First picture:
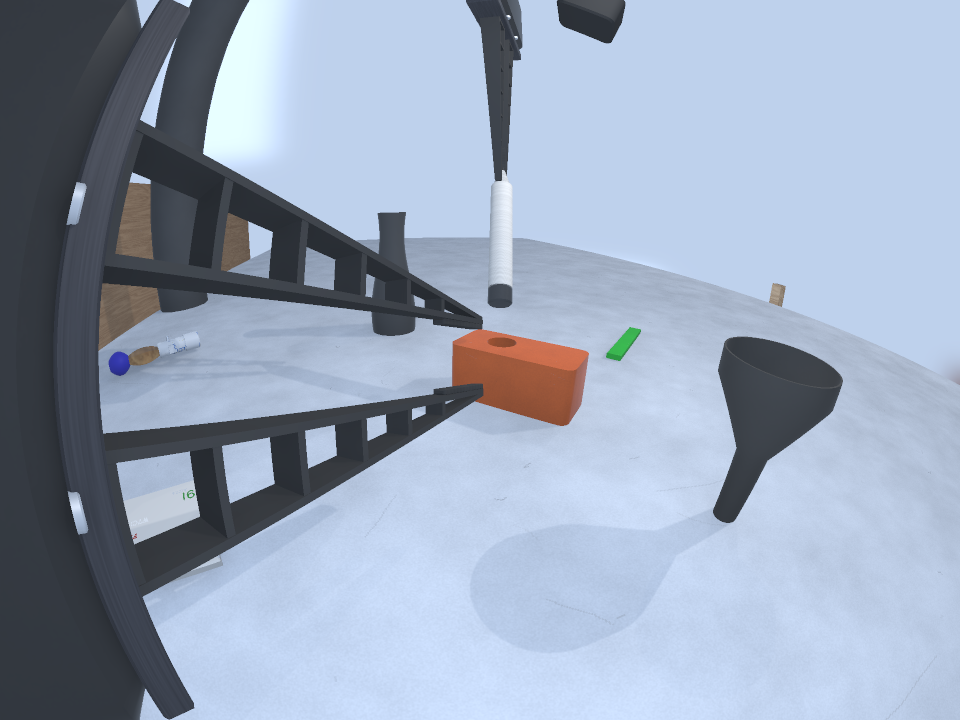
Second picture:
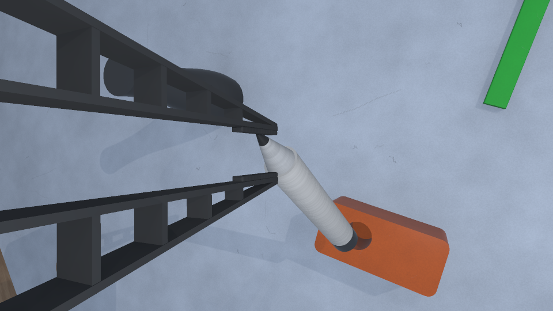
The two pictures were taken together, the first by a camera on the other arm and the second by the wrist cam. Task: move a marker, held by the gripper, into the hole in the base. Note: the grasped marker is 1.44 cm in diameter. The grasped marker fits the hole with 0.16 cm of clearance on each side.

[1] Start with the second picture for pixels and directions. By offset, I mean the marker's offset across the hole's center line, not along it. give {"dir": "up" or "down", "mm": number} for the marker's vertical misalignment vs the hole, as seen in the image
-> {"dir": "up", "mm": 2.3}

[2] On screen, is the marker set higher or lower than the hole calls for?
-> higher

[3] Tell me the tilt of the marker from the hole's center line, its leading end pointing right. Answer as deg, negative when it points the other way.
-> 7

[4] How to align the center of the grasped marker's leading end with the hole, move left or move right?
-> Right

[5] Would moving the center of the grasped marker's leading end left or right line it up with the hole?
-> Right

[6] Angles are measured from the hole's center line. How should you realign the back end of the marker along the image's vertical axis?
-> Tilt it down

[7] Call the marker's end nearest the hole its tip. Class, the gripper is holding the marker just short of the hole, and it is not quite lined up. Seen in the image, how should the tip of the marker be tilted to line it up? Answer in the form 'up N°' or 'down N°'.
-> up 33°

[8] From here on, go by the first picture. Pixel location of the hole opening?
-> [501, 342]

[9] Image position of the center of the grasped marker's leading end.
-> [499, 304]

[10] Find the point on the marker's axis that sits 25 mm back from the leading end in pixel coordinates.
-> [500, 265]

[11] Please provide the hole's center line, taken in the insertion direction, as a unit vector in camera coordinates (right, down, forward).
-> [-0.03, 0.93, 0.36]

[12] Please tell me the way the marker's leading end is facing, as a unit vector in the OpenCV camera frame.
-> [-0.03, 0.97, -0.22]

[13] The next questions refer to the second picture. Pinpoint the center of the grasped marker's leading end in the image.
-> [345, 239]

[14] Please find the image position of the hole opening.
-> [357, 235]

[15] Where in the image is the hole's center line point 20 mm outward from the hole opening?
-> [351, 243]

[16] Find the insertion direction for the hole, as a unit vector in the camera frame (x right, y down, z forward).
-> [0.39, 0.01, 0.92]

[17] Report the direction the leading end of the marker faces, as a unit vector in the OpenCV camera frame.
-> [0.44, 0.55, 0.71]

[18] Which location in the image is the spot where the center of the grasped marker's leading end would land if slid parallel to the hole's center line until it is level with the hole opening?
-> [353, 231]

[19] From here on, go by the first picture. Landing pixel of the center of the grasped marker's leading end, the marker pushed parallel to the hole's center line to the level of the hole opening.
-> [498, 340]

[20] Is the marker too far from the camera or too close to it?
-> Too far from the camera, by 2.7 mm.

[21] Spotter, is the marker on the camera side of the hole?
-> No

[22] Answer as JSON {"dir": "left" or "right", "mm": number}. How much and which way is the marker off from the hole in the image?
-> {"dir": "left", "mm": 2.3}

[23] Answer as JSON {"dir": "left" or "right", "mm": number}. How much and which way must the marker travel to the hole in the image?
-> {"dir": "right", "mm": 2.3}
